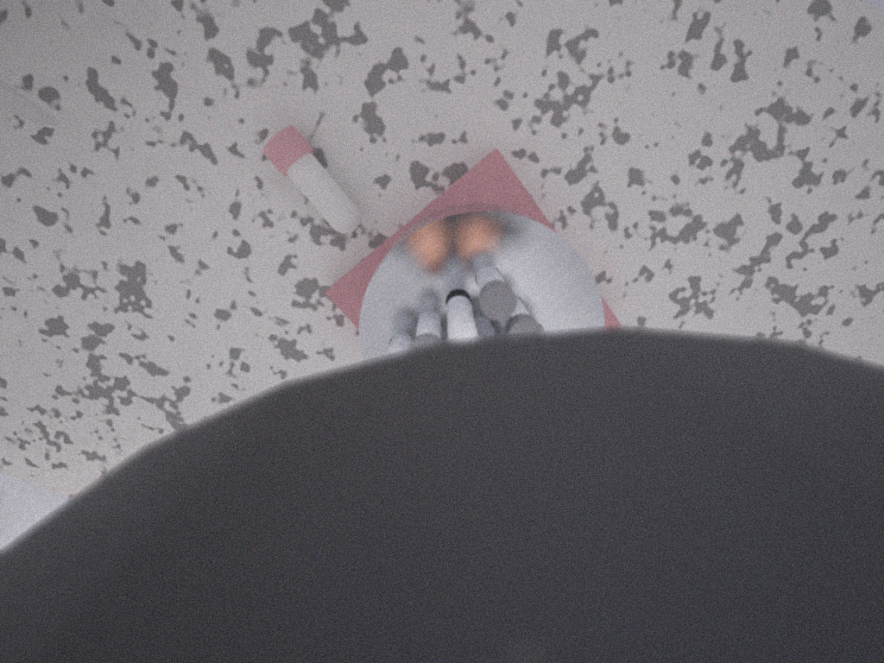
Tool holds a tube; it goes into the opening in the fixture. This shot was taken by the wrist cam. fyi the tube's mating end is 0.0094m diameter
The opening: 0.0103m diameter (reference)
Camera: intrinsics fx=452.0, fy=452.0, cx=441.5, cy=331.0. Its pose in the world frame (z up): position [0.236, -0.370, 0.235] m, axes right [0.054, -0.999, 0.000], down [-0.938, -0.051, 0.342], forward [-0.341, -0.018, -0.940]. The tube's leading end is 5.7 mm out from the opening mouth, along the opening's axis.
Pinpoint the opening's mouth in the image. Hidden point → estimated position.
(458, 301)

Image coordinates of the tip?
(459, 306)

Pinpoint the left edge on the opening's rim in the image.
(445, 302)

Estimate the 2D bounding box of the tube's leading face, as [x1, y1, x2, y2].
[448, 296, 469, 317]

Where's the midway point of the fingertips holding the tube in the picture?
(465, 367)

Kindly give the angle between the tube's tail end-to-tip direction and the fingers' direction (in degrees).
5°

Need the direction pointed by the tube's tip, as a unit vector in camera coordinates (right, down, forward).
[0.00, -0.34, 0.94]

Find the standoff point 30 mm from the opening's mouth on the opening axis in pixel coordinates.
(461, 326)

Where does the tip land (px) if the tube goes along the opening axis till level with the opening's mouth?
(458, 302)

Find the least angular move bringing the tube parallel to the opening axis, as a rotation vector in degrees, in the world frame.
[0, 0, 0]

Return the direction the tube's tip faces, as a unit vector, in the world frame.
[0.00, 0.00, -1.00]

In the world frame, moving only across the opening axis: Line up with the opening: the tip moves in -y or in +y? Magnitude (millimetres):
+y, 0.1 mm

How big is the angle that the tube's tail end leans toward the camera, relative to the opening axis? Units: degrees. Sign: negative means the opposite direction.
0

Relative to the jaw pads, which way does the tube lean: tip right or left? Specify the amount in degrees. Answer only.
0°

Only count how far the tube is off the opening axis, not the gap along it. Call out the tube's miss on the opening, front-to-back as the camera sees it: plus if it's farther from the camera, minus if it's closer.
+0.7 mm

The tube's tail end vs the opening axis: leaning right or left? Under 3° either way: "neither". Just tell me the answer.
neither

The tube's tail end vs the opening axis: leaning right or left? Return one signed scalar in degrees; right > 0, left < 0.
0
